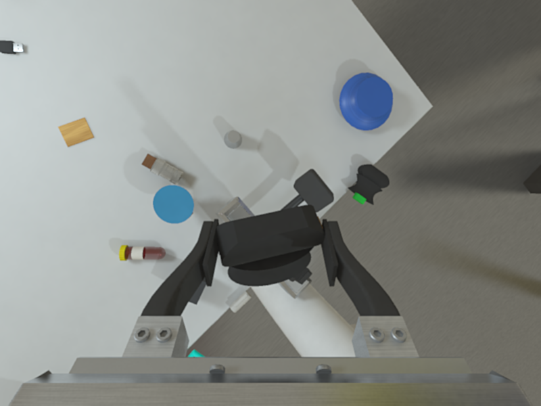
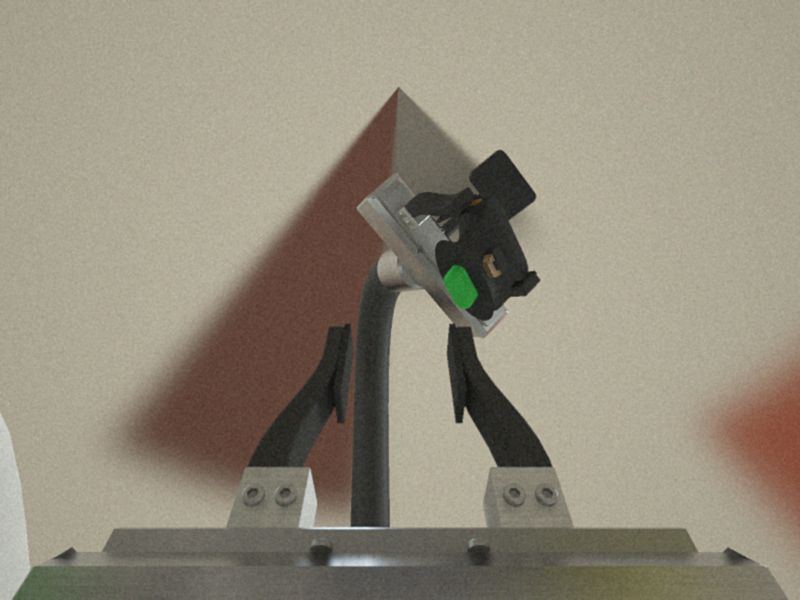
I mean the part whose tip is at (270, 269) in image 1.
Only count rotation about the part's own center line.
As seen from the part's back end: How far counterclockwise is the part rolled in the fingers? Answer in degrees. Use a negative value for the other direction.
14
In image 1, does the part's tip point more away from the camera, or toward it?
away
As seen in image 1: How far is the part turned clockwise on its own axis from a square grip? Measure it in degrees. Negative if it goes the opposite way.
-14
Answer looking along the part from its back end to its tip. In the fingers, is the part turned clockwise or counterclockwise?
counterclockwise
